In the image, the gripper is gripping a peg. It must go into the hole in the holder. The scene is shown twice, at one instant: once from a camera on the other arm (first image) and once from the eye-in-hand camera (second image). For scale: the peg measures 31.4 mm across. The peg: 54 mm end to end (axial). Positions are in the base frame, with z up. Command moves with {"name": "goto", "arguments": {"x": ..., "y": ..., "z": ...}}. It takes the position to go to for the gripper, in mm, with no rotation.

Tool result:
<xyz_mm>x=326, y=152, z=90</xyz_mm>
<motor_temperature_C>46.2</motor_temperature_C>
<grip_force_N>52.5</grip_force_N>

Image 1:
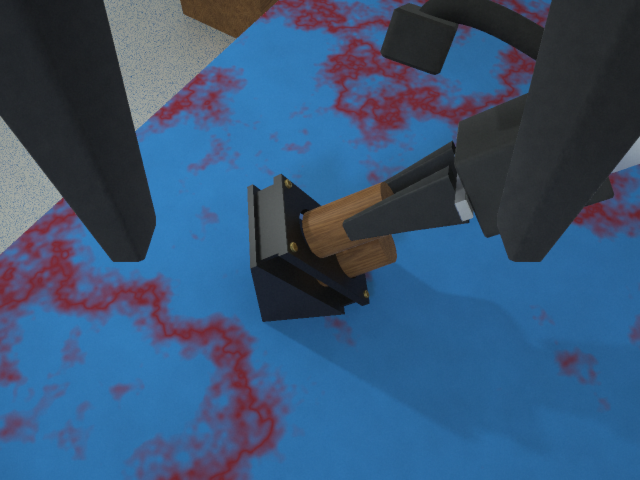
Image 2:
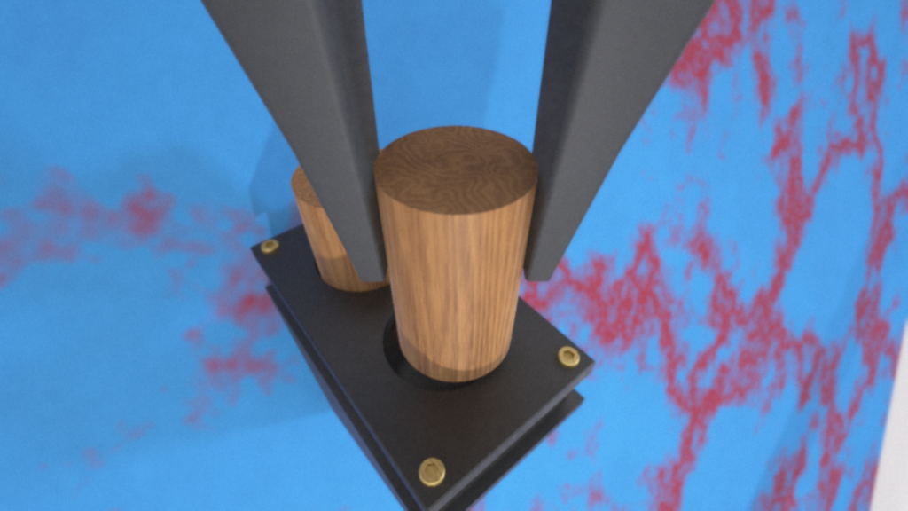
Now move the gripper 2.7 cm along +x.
{"name": "goto", "arguments": {"x": 353, "y": 152, "z": 90}}
